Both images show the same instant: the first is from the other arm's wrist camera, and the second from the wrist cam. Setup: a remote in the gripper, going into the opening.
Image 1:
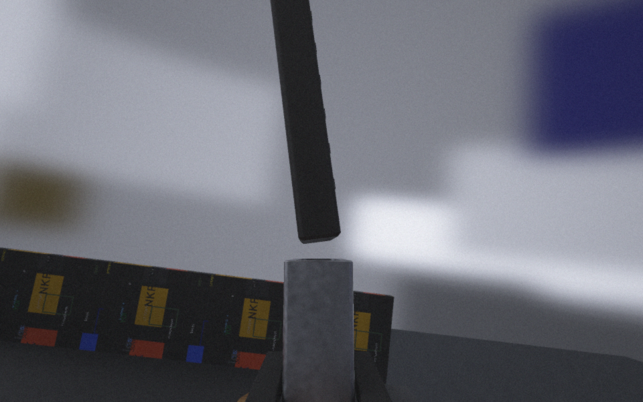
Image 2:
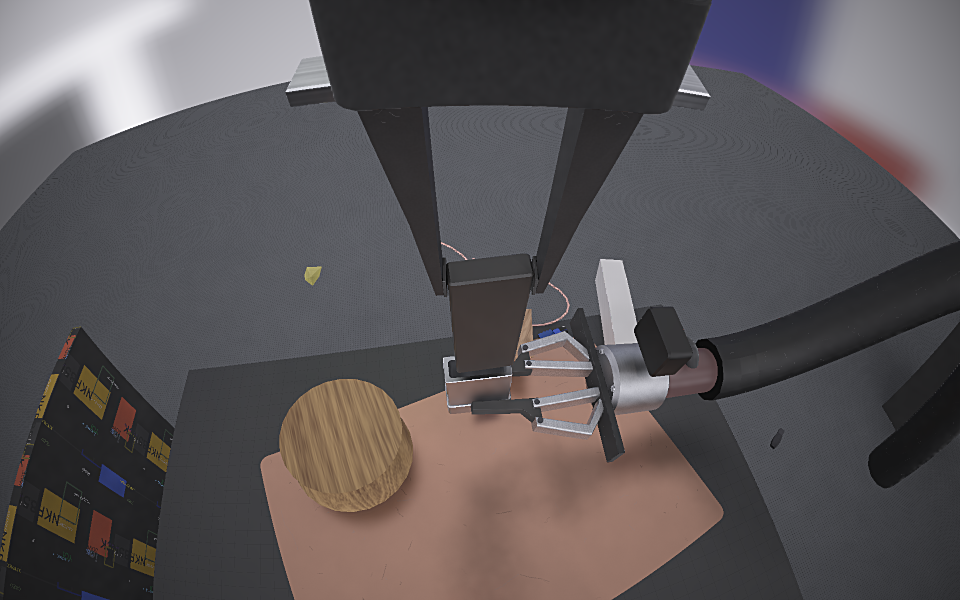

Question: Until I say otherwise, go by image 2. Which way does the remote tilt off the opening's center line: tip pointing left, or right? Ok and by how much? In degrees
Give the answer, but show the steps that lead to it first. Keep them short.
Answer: Tip at (484, 360)
50 mm back along its center line: (486, 328)
If it were straight, that would be at (484, 319)
The difference has a component of 1.8 px right
At about 1.75 px/mm, that's 1.8 / 1.75 = 1.0 mm
Its tail end leans asin(1.0 / 50) = 1° that way, so its tip points left
Answer: 1° left
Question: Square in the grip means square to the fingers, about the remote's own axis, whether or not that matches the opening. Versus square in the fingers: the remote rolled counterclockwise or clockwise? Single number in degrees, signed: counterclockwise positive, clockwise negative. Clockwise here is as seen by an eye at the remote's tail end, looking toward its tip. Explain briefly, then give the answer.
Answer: Across its tip, its midline runs from (457, 364) to (510, 357)
Square in the fingers, that would run from (457, 361) to (511, 360)
So it's rolled about 7° counterclockwise
Answer: 7
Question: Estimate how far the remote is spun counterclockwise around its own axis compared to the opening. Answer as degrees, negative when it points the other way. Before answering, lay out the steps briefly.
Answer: Across its tip, its midline runs from (457, 364) to (510, 357)
Matched to the opening, that would run from (457, 363) to (510, 357)
So it's rolled about 2° counterclockwise
Answer: 2
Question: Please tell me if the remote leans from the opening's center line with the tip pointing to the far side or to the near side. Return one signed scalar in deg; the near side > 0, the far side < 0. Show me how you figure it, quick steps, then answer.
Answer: If it were straight, the remote would be seen about 29° from end-on
It's seen about 22° from end-on
Its tail end leans 29 - 22 = 7° to the near side, so its tip points to the far side
Answer: -7
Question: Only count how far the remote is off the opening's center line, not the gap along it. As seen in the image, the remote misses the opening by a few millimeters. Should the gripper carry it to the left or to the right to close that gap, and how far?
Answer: To the left, 4.7 mm
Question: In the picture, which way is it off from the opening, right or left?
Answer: right
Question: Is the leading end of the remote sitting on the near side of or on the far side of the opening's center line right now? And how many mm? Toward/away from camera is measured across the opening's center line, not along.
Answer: 0.5 mm to the far side
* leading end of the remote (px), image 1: (318, 240)
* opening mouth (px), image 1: (318, 259)
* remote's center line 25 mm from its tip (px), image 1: (309, 171)
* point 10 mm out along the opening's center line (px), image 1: (318, 231)
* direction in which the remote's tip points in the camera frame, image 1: [0.13, 0.98, -0.15]
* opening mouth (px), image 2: (477, 366)
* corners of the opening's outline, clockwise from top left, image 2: (447, 360), (504, 354), (507, 371), (449, 378)
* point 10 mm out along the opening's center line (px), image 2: (477, 359)
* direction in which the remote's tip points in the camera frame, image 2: [-0.02, 0.50, 0.87]
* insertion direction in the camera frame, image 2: [0.01, 0.60, 0.80]
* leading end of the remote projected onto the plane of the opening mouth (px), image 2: (484, 365)
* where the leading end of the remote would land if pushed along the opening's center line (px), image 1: (318, 259)
